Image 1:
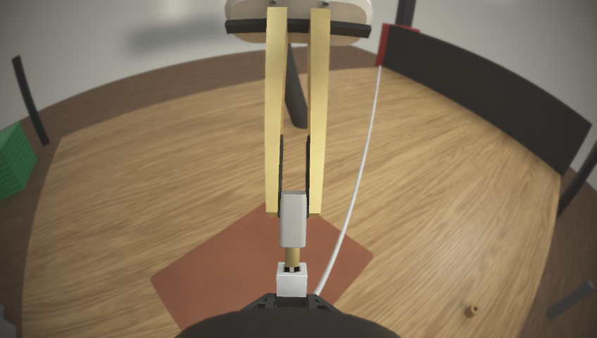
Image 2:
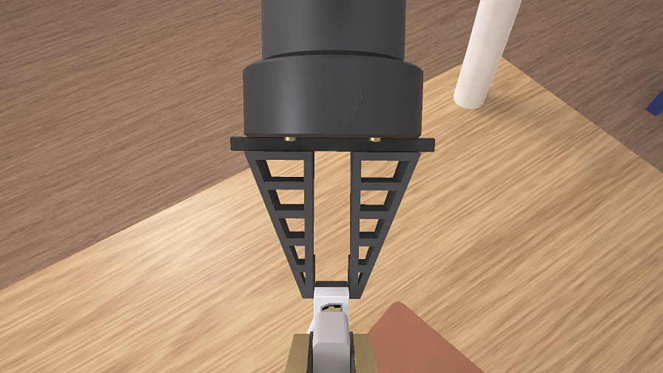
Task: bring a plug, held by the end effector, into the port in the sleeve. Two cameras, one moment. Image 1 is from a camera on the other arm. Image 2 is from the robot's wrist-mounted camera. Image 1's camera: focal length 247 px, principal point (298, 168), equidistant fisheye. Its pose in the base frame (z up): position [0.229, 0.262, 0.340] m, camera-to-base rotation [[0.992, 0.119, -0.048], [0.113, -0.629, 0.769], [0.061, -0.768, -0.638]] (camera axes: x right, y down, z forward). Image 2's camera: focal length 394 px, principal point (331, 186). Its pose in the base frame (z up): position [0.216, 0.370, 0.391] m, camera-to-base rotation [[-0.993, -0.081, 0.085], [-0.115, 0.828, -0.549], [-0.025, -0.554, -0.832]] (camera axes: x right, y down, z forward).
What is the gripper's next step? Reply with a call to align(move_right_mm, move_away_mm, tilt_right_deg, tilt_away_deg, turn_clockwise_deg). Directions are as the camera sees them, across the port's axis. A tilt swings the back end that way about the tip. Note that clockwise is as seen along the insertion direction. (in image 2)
align(0.0, 0.0, 0, 0, 0)
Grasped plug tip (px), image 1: (292, 264)
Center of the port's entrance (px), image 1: (291, 268)
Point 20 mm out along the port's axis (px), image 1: (292, 233)
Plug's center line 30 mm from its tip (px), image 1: (293, 209)
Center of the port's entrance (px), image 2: (331, 314)
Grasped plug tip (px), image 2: (331, 316)
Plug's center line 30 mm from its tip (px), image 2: (331, 350)
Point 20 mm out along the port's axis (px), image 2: (331, 334)
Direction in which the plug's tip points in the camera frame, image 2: [0.00, -0.05, 1.00]
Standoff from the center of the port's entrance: 2.5 mm
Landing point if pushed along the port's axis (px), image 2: (331, 314)
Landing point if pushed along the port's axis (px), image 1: (291, 268)
